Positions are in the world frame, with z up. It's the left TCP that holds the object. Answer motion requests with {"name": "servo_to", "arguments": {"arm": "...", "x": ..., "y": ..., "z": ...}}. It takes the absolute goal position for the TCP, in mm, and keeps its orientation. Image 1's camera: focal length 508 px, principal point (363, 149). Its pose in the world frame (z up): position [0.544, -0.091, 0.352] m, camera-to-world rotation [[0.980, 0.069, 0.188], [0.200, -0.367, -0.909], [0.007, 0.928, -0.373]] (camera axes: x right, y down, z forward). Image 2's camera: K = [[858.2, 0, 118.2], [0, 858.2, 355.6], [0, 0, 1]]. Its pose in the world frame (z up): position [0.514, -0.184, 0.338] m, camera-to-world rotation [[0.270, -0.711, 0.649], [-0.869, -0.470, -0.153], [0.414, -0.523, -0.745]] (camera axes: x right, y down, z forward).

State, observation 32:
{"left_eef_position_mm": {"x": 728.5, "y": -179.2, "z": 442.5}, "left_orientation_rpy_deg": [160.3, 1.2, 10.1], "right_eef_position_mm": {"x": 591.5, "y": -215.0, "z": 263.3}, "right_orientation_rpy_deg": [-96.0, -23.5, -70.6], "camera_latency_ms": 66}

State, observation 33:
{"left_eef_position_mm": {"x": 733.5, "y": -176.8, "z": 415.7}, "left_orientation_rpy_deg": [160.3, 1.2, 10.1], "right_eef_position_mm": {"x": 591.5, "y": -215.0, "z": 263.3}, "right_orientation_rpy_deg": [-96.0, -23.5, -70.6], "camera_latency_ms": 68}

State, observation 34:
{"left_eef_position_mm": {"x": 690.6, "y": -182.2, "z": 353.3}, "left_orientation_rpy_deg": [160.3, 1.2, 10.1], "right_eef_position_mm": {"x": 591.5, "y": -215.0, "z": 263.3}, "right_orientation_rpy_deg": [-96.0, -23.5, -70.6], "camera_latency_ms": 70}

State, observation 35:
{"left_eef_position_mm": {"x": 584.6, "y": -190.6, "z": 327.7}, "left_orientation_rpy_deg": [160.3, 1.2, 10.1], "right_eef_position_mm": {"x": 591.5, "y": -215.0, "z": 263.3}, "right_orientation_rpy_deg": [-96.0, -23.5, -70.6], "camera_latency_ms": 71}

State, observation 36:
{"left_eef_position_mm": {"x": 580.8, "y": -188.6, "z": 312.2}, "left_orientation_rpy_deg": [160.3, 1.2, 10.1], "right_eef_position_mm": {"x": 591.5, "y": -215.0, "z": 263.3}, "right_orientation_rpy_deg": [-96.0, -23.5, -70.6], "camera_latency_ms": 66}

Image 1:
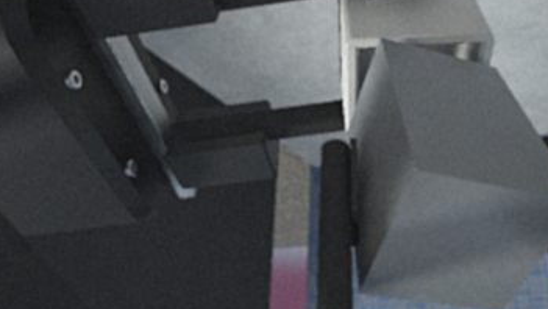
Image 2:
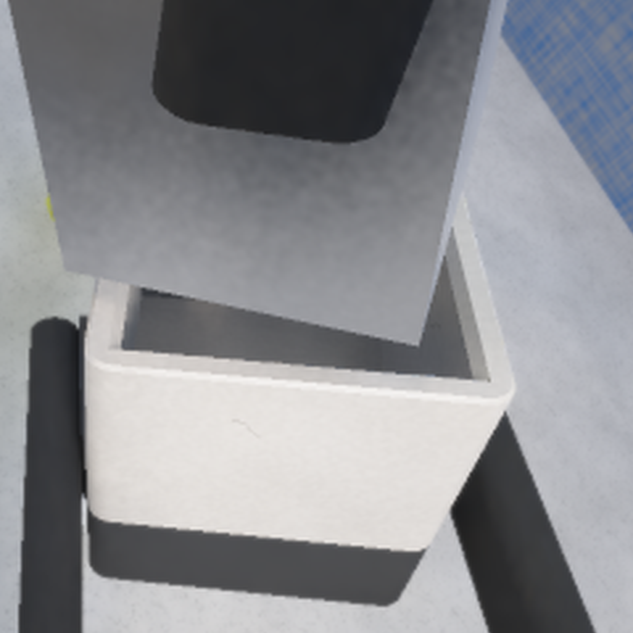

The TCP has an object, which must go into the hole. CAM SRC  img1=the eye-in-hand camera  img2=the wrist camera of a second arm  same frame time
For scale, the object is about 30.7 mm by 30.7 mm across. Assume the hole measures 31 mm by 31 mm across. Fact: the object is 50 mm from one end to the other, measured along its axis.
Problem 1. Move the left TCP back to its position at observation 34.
{"name": "servo_to", "arguments": {"arm": "left", "x": 690.6, "y": -182.2, "z": 353.3}}

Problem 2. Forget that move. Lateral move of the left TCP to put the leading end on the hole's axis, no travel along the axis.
{"name": "servo_to", "arguments": {"arm": "left", "x": 582.1, "y": -190.2, "z": 312.9}}

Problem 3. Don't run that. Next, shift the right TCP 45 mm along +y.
{"name": "servo_to", "arguments": {"arm": "right", "x": 591.5, "y": -170.0, "z": 263.3}}
